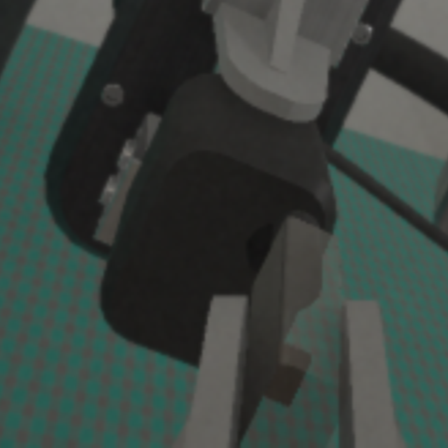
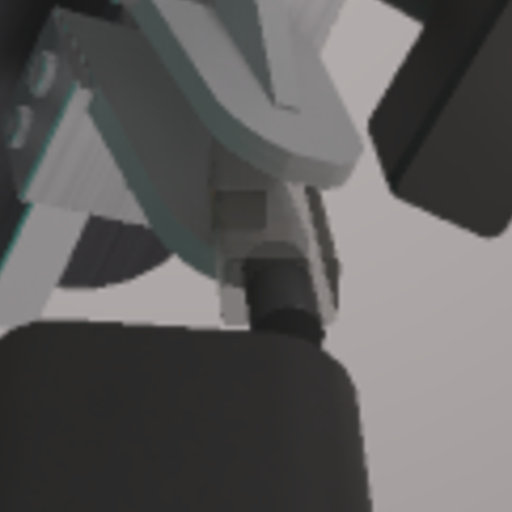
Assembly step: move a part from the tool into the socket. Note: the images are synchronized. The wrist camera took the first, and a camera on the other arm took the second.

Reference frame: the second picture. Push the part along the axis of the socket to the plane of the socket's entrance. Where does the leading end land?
[291, 388]

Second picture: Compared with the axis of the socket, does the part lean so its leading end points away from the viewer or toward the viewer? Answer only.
toward

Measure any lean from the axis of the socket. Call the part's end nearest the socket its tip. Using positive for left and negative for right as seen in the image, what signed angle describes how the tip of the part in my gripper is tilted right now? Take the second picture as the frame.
-5°

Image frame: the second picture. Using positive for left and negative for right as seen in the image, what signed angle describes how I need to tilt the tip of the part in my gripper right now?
5°

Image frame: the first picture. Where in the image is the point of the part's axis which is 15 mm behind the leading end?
[294, 327]

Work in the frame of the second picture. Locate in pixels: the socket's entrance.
[215, 386]

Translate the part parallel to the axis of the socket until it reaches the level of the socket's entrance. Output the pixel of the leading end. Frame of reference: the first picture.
[293, 209]

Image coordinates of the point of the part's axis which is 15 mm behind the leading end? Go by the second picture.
[268, 227]

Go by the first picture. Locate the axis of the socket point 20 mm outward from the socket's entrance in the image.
[280, 372]

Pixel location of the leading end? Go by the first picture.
[296, 233]

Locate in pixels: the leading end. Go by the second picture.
[288, 338]

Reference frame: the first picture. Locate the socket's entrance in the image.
[271, 250]

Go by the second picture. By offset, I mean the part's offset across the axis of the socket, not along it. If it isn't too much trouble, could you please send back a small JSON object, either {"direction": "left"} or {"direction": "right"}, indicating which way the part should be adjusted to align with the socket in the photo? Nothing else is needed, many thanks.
{"direction": "left"}

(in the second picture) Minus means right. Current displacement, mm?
-5.9 mm
